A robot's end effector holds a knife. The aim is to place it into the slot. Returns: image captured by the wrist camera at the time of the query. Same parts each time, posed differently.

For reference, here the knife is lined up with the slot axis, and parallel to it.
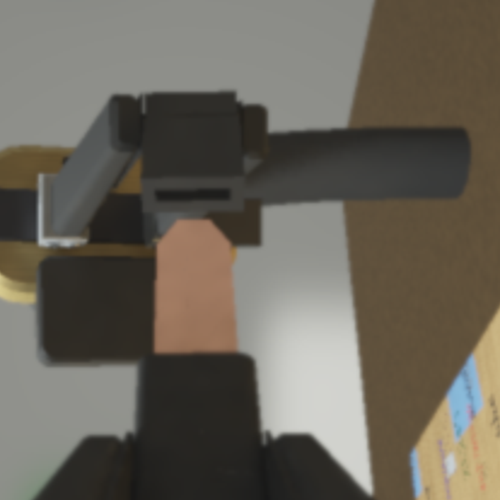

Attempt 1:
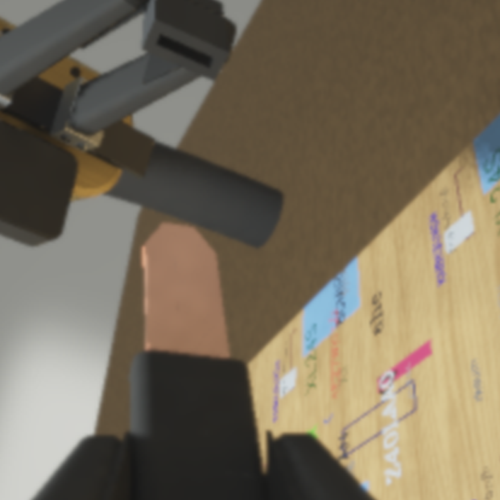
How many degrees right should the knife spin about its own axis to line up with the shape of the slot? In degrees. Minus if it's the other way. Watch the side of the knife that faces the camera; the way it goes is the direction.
12

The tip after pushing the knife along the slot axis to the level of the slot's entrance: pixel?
(175, 73)

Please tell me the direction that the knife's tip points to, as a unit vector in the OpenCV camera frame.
[-0.05, -0.71, 0.70]

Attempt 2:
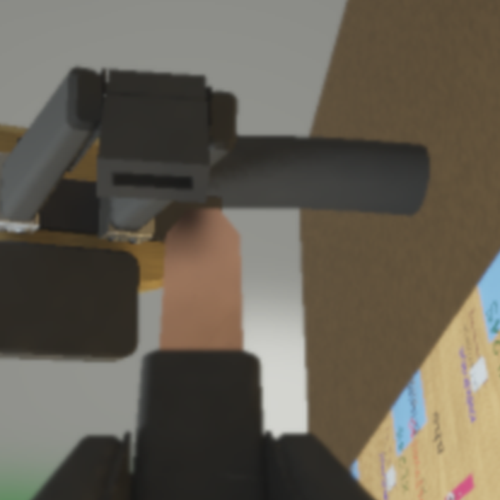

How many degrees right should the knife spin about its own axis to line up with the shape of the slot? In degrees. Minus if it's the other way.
5

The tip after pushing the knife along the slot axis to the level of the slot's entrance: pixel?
(203, 206)

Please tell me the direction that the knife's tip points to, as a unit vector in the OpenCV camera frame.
[0.03, -0.76, 0.65]

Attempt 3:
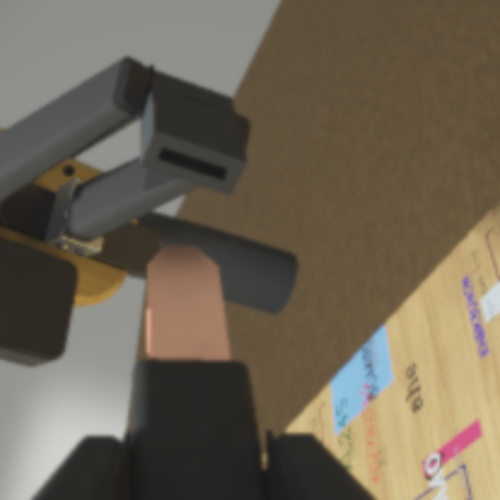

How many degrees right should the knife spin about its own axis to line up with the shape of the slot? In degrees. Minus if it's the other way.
17

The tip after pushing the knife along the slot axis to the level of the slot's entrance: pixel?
(177, 205)

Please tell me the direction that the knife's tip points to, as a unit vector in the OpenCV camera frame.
[-0.04, -0.65, 0.76]

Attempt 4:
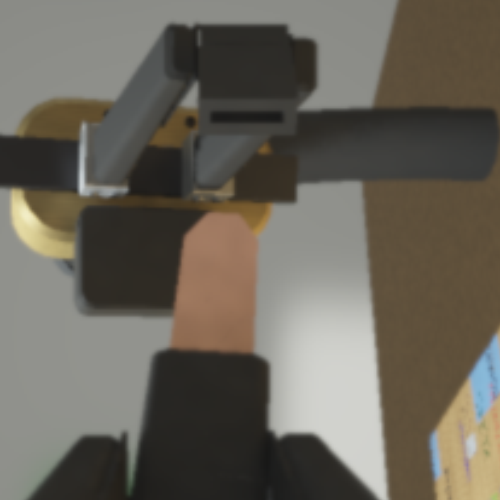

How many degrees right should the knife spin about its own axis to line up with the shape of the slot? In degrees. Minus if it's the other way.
0

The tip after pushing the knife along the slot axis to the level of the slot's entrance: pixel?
(222, 142)

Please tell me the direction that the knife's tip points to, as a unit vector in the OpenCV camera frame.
[0.09, -0.75, 0.65]
